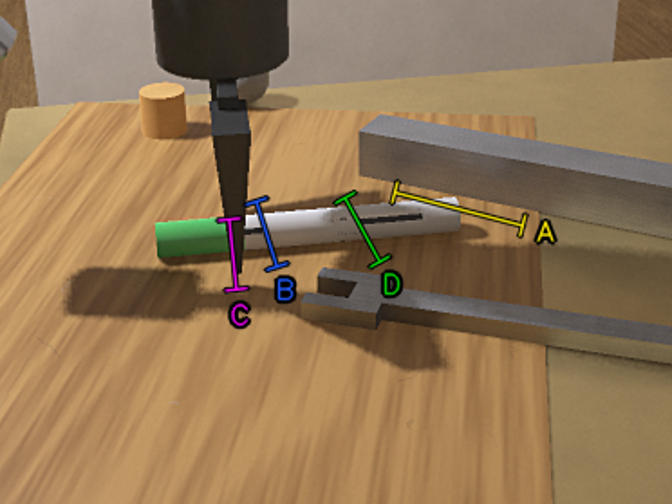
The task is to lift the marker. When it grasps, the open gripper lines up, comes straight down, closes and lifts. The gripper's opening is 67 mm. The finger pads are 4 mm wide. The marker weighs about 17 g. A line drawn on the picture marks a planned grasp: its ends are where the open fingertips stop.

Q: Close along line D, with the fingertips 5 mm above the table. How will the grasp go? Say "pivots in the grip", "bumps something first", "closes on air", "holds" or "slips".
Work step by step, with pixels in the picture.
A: Open fingertips: (345, 197) and (379, 261)
Way in: clear.
The fingers overlap it by 11 mm from their tips.
Width at the pads: 15 mm
Once gripped, the pads press on it head-on.
Weight: about 17 g
Center of mass: (307, 227), 26 mm horizontally from the middle of where it's gripped
The pads can hold that.
Answer: holds
